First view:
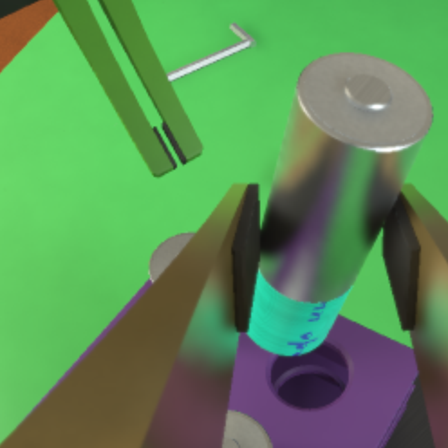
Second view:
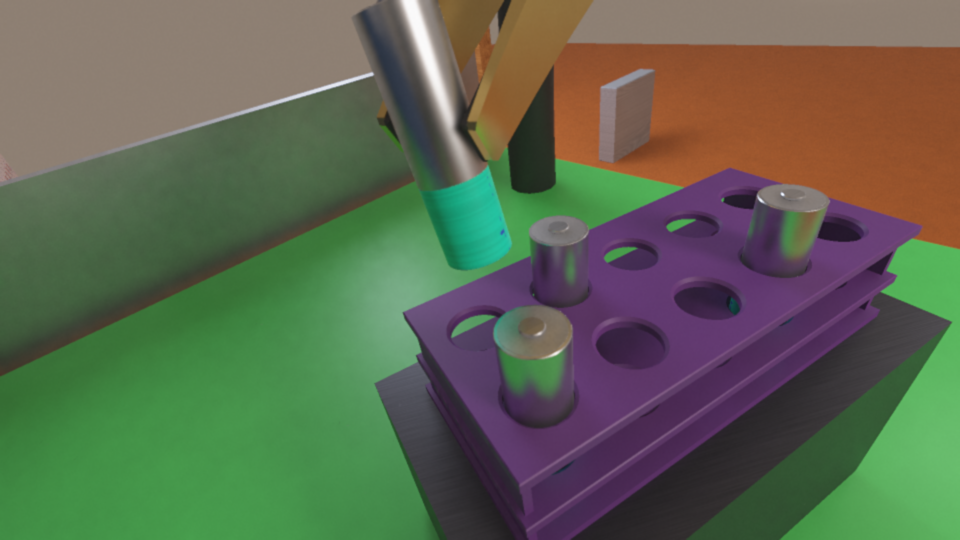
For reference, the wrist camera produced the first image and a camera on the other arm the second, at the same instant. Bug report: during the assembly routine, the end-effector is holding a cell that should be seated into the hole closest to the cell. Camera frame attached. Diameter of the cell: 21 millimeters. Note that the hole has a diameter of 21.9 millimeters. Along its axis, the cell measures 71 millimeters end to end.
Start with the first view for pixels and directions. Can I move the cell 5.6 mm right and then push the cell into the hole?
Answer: No. Swing the cell's tail end 11 degrees left, pivoting on its tip. Then make that move, and push it straight in.
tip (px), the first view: (285, 315)
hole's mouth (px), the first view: (309, 371)
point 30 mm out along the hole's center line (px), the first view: (310, 323)
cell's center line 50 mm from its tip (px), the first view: (336, 181)
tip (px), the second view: (479, 252)
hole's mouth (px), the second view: (479, 326)
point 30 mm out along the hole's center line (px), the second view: (466, 258)
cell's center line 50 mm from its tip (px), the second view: (422, 88)
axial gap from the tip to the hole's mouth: 33.6 mm
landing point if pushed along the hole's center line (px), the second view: (492, 331)
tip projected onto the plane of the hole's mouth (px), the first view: (289, 370)

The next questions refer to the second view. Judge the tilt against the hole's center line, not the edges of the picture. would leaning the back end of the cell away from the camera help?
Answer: no

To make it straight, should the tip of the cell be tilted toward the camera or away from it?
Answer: The tip should be tilted 7° away from the camera.
